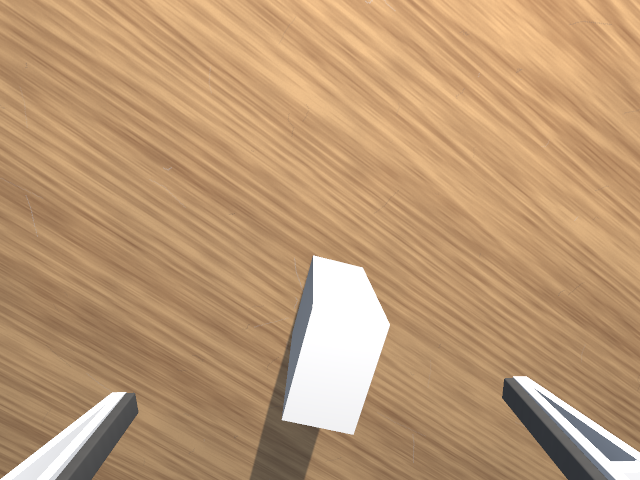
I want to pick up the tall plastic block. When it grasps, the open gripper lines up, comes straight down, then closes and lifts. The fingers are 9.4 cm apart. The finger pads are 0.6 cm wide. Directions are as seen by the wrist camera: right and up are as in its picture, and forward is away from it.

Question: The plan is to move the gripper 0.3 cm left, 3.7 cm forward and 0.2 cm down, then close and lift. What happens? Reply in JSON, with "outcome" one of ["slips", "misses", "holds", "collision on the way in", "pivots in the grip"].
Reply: {"outcome": "misses"}

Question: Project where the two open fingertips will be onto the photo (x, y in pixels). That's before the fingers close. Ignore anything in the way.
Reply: (185, 357) and (439, 347)

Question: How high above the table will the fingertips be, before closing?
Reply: 7.4 cm
